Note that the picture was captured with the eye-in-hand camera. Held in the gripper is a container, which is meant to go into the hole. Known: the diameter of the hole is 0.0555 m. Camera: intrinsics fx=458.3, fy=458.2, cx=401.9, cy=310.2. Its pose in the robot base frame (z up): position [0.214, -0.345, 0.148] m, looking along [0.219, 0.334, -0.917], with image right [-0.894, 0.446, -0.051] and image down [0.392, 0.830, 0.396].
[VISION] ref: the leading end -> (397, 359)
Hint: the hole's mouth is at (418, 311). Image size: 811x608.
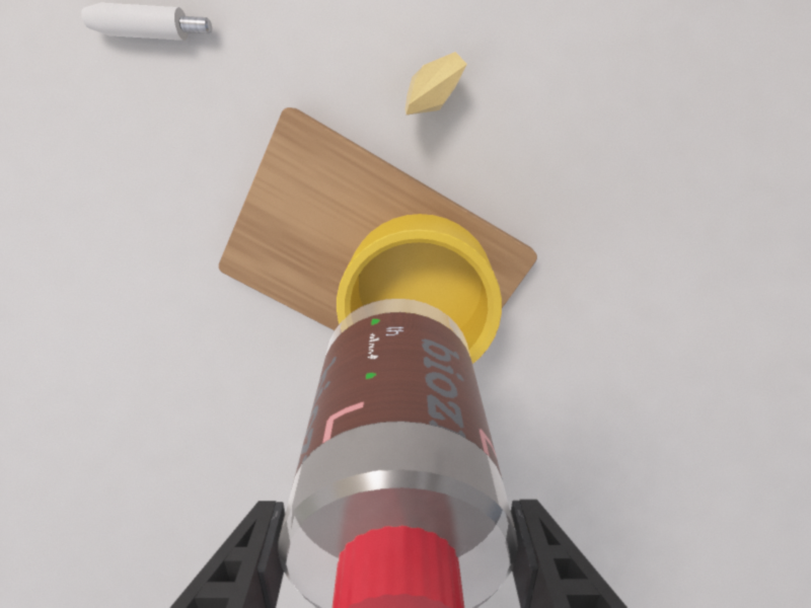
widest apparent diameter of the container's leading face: 128 px
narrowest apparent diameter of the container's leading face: 108 px
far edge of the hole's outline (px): (412, 371)
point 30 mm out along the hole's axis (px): (416, 346)
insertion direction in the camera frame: [0.05, -0.40, 0.92]
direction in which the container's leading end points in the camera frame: [-0.01, -0.46, 0.89]
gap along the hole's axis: 37 mm
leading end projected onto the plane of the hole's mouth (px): (403, 313)
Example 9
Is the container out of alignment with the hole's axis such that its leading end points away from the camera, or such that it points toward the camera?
toward
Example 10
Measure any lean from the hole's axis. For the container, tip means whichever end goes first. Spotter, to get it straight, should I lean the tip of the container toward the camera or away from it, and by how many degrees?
Away from the camera, 4°
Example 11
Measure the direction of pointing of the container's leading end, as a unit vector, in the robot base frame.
[0.02, -0.09, -1.00]
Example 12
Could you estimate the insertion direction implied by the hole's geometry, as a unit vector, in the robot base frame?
[0.00, 0.00, -1.00]
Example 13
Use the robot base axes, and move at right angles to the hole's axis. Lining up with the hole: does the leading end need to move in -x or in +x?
-x
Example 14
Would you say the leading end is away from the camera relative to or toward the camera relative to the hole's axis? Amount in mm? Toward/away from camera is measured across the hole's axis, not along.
away, 1 mm
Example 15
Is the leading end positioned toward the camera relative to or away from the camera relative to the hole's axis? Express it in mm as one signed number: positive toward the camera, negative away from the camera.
-1
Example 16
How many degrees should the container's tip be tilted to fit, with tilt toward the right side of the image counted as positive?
4°
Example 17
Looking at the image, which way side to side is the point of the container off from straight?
Left
